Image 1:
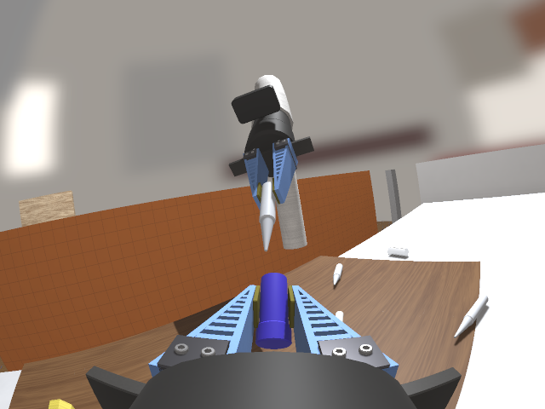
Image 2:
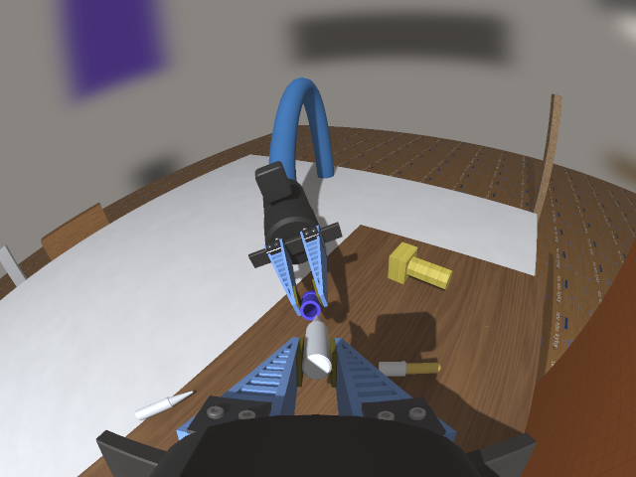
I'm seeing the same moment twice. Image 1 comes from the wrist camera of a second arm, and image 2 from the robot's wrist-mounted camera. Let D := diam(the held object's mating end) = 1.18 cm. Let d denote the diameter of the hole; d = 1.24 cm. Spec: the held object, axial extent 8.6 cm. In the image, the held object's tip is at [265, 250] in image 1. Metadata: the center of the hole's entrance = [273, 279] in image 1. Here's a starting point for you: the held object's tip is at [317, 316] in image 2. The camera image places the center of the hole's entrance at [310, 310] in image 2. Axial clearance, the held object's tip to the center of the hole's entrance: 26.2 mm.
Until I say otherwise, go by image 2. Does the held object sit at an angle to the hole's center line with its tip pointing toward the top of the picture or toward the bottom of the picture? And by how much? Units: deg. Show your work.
Tip at [317, 316]
50 mm back along its center line: [316, 340]
If it were straight, that would be at [316, 338]
The difference has a component of 2.3 px toward the bottom of the picture
At about 1.58 px/mm, that's 2.3 / 1.58 = 1.5 mm
Its back end leans asin(1.5 / 50) = 2° that way, so its tip points toward the top of the picture
Final answer: up, 2°
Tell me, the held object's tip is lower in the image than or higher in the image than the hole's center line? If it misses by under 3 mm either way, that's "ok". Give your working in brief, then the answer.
Tip at [317, 316], hole at [310, 310]
Gap along the axis ≈ 26.2 mm
Pushed straight in, it lands at [317, 308]
Its miss has a component of 1.9 px toward the top of the picture
Scale that way ≈ 1.13 px/mm
Offset = 1.9 / 1.13 = 1.7 mm
Final answer: ok
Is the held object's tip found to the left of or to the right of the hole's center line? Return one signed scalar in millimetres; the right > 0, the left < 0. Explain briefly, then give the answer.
Tip at [317, 316], hole at [310, 310]
Gap along the axis ≈ 26.2 mm
Pushed straight in, it lands at [317, 308]
Its miss has a component of 6.8 px to the right
Scale that way ≈ 1.17 px/mm
Offset = 6.8 / 1.17 = 5.8 mm
Final answer: 5.8
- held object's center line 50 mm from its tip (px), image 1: [267, 208]
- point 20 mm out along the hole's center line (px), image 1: [274, 256]
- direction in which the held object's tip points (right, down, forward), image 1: [-0.01, 0.60, -0.80]
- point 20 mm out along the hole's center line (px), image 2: [309, 316]
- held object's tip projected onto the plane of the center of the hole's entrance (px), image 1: [264, 280]
